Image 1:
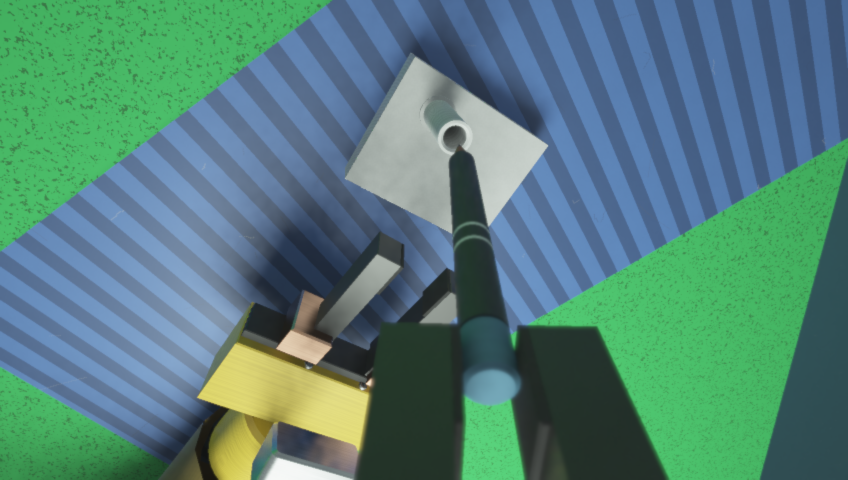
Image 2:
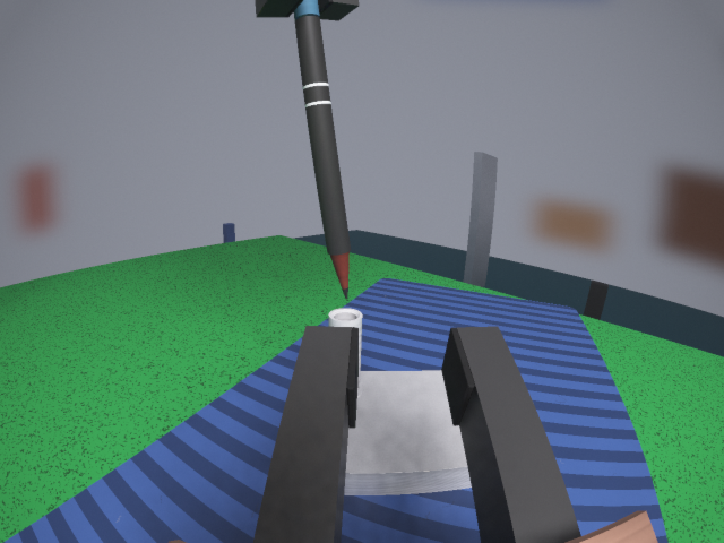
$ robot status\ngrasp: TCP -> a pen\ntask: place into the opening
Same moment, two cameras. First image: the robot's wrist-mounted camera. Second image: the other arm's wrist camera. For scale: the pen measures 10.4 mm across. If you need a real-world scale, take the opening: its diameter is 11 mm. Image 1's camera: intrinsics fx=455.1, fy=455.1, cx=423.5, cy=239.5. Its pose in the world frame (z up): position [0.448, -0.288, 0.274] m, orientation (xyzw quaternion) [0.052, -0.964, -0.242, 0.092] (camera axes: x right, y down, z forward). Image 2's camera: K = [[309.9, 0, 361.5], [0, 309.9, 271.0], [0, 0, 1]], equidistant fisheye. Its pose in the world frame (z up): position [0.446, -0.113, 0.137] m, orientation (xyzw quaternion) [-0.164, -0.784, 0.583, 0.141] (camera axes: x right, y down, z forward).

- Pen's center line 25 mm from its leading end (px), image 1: (461, 164)
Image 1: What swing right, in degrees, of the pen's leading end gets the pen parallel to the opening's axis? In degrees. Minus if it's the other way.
-10
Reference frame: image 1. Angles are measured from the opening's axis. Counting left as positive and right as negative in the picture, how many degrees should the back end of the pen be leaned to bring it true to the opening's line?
-10°
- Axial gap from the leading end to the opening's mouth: 8.4 mm
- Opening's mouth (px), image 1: (455, 138)
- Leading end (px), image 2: (346, 298)
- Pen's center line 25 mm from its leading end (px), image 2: (338, 247)
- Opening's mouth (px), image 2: (345, 314)
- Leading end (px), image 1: (459, 145)
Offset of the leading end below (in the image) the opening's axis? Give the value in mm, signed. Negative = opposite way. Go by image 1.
0.9
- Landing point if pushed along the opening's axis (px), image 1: (455, 140)
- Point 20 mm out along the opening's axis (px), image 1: (465, 151)
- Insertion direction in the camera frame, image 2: [-0.03, 0.96, 0.28]
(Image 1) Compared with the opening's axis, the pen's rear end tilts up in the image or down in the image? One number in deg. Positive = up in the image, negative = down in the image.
0
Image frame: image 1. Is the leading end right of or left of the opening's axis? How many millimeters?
0.0 mm
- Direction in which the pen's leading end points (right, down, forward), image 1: [0.03, -0.48, 0.88]
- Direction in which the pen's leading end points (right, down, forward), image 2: [0.12, 0.92, 0.37]
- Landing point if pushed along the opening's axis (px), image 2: (346, 315)
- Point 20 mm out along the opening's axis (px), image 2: (346, 274)
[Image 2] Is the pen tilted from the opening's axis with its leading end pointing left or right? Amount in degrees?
9° right
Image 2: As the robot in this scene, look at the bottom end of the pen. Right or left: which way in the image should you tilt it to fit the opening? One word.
left
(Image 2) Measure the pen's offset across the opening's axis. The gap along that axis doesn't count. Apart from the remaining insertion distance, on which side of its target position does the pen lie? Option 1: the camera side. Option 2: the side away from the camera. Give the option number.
1
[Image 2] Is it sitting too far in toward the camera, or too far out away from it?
Too far in toward the camera
